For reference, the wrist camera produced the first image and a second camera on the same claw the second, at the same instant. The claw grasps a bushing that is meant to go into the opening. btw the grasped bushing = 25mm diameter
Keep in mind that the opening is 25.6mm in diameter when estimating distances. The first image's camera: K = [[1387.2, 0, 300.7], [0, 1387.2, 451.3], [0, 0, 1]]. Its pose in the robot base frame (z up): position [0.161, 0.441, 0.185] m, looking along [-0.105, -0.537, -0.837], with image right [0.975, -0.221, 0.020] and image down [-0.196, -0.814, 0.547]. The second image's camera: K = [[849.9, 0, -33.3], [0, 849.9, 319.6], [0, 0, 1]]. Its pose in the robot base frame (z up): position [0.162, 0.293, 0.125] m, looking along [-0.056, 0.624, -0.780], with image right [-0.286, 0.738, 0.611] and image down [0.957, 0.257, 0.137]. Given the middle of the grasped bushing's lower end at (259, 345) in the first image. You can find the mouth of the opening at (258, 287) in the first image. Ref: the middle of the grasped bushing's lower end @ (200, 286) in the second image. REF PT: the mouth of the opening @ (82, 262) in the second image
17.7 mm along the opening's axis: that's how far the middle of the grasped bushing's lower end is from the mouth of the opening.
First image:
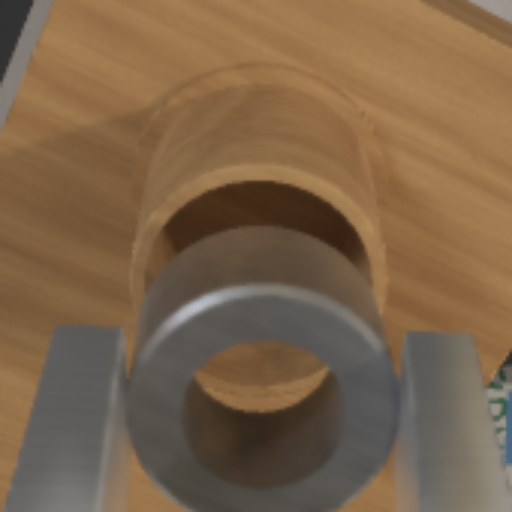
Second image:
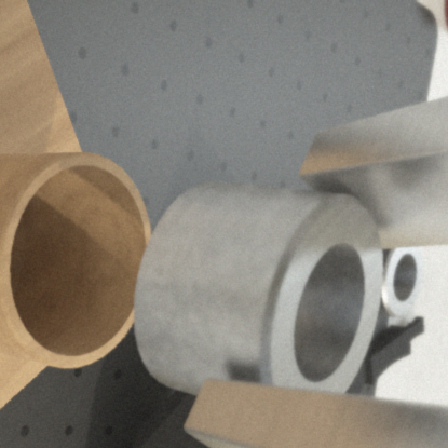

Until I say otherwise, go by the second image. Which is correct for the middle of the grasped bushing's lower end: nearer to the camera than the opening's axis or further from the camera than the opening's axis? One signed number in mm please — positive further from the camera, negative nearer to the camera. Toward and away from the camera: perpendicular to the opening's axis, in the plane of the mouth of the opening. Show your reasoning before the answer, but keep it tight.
The second image: leading end at (200, 286), opening at (82, 262)
The first image: leading end at (259, 345), opening at (258, 287)
Let g be the gap along the axis, d the offset away from the second image's camera, and s the offset downward in the second image
s ≈ 1.2 mm
In the second image it looks 14.2 mm out along the axis: 0.72 g + 0.7 d - 0.01 s = 14.2
In the first image it looks 5.7 mm out along the axis: 0.44 g - 0.8 d - 0.4 s = 5.7
Solving: g = 17.8 mm, d = 2.0 mm
Answer: 2.0
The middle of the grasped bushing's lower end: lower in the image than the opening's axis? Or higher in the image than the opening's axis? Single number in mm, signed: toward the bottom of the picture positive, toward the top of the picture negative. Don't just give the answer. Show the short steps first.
Leading end at (200, 286), opening at (82, 262)
Gap along the axis ≈ 17.7 mm
Pushed straight in, it lands at (92, 272)
Its miss has a component of 9.3 px toward the bottom of the picture
Scale that way ≈ 7.46 px/mm
Offset = 9.3 / 7.46 = 1.2 mm
Answer: 1.2
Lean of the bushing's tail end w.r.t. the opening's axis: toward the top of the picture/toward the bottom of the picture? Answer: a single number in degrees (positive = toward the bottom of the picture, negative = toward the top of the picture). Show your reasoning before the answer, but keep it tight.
Leading end at (200, 286)
10 mm back along its center line: (277, 302)
If it were straight, that would be at (275, 296)
The difference has a component of 6.0 px toward the bottom of the picture
At about 9.1 px/mm, that's 6.0 / 9.1 = 0.7 mm
Its tail end leans asin(0.7 / 10) = 4° that way, so its leading end points toward the top of the picture
Answer: 4
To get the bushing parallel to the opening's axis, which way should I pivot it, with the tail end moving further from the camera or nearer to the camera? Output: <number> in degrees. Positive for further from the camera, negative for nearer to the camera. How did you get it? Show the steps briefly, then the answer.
Leading end at (200, 286)
10 mm back along its center line: (277, 302)
If it were straight, that would be at (275, 296)
The difference has a component of 3.4 px further from the camera
At about 5.08 px/mm, that's 3.4 / 5.08 = 0.7 mm
Its tail end leans asin(0.7 / 10) = 4° that way, so its leading end points nearer to the camera
Answer: -4
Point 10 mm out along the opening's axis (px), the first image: (258, 330)
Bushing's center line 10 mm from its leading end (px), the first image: (262, 387)
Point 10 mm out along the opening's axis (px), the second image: (140, 269)
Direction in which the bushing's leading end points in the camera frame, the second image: [-0.65, -0.20, 0.73]
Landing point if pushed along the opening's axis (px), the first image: (260, 268)
